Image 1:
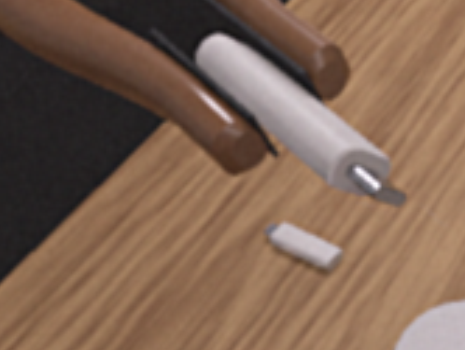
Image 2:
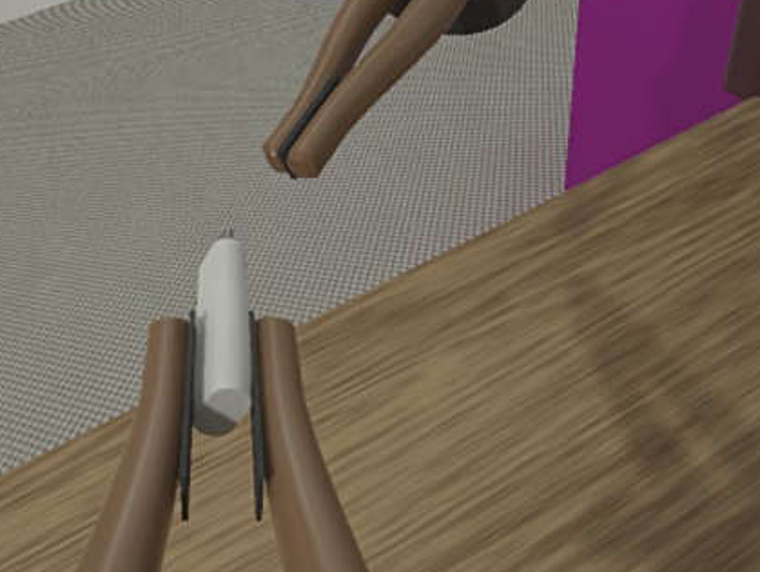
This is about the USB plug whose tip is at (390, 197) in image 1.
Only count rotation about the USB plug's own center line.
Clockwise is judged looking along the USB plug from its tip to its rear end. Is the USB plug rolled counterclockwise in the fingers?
Yes
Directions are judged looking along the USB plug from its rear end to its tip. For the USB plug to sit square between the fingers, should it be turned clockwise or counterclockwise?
Counterclockwise
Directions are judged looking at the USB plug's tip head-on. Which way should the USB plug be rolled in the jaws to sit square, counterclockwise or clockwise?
Clockwise
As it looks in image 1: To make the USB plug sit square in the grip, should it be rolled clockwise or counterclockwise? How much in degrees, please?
Clockwise, 25.6 degrees
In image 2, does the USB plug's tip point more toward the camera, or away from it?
Away
